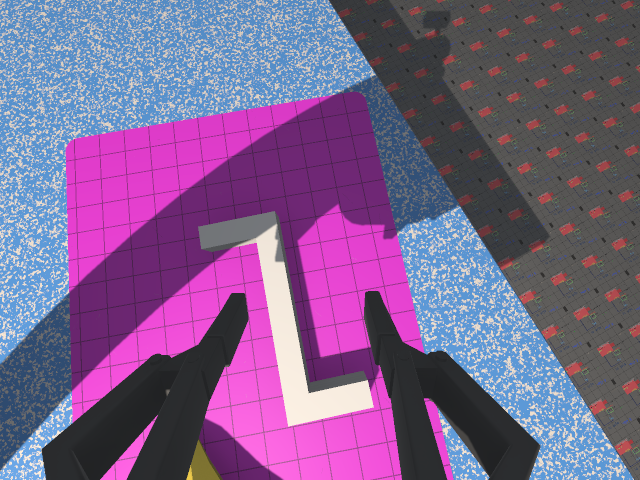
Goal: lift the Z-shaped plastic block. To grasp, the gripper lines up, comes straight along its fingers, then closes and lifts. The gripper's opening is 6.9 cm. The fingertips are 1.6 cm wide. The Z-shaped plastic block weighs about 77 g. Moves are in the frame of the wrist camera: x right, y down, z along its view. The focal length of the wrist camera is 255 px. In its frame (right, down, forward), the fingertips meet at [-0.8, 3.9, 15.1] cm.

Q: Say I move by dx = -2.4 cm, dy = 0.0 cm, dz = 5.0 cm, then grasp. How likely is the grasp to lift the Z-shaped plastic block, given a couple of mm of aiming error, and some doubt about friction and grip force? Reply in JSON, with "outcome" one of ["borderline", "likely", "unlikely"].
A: {"outcome": "likely"}

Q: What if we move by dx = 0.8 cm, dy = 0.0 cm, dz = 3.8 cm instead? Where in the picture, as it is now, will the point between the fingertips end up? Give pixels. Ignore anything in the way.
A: [319, 292]

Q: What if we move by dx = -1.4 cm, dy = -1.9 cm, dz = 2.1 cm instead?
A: [286, 269]

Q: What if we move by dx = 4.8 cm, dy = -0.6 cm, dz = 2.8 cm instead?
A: [376, 286]

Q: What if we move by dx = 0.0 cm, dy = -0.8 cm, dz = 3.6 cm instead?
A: [308, 282]

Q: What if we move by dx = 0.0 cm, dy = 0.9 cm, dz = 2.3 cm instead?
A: [307, 310]

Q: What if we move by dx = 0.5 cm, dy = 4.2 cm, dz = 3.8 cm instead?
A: [315, 349]

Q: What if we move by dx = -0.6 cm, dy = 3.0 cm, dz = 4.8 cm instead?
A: [301, 329]
